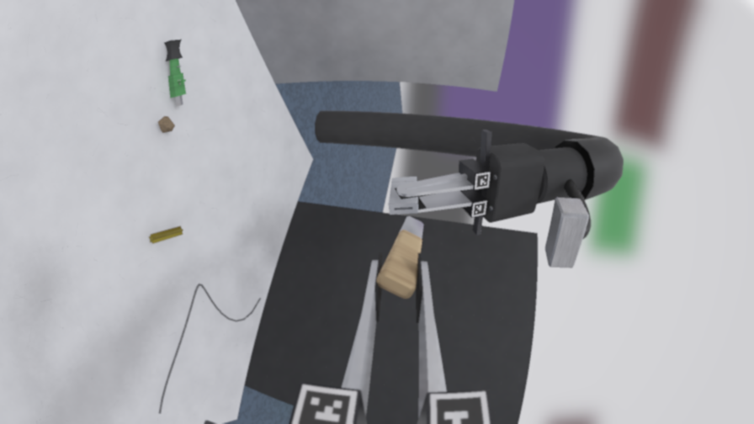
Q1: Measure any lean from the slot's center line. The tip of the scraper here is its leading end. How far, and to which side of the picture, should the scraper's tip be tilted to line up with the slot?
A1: 4° to the left

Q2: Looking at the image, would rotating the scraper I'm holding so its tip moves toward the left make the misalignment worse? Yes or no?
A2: No

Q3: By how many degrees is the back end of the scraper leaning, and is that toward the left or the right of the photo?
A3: 4°, toward the left.

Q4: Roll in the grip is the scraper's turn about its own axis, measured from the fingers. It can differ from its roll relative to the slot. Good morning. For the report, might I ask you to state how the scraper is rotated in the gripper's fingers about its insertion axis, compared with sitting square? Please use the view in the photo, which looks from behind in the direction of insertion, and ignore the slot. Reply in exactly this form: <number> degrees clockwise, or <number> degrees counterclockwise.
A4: 25 degrees clockwise

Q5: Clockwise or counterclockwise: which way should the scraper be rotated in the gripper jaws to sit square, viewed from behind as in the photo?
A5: Counterclockwise

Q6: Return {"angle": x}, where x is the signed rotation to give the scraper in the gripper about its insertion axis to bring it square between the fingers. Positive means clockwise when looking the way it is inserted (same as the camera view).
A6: {"angle": -25}

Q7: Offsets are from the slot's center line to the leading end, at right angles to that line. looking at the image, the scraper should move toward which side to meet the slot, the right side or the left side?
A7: the left side

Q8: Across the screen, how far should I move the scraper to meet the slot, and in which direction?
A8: 10.7 mm to the left

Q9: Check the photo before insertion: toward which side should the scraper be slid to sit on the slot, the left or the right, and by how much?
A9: The left, 10.7 mm

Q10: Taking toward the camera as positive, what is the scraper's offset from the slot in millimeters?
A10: -8.7 mm

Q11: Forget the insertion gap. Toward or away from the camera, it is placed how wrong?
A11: Too far away from the camera

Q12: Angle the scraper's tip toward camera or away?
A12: toward

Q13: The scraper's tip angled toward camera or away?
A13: away

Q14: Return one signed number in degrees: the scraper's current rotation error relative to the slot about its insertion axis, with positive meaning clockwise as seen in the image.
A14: 28

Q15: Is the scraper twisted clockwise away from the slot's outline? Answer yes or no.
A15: Yes
